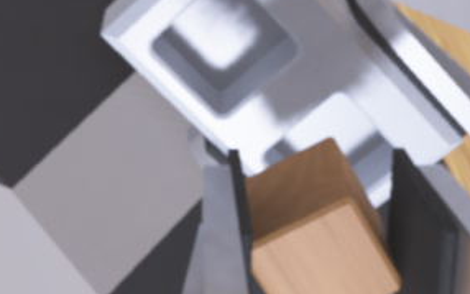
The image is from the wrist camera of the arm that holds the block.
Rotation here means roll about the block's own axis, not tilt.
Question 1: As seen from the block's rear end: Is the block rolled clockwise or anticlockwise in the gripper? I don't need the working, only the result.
Anticlockwise
